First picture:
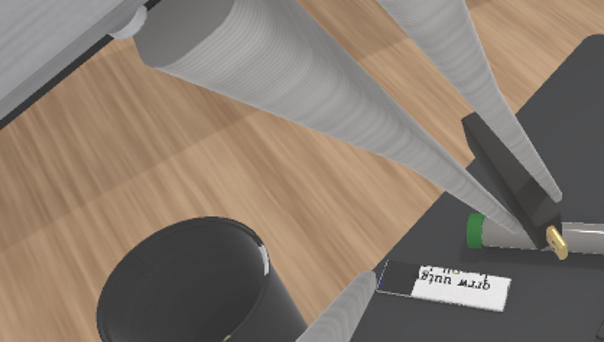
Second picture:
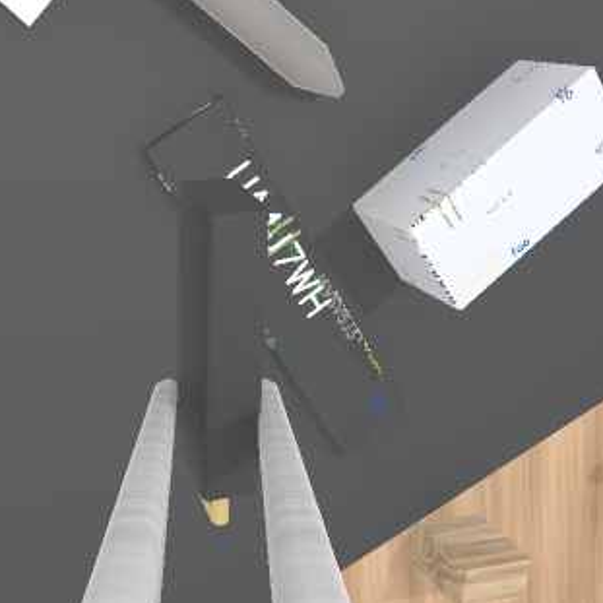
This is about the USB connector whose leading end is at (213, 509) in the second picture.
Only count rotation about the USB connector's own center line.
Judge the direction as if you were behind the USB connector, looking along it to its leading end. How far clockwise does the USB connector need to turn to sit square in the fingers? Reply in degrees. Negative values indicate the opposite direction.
+17

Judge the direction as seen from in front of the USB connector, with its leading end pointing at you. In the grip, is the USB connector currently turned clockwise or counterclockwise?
Clockwise

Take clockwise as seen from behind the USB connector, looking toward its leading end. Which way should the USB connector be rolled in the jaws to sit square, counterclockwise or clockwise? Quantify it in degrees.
Clockwise, 17°
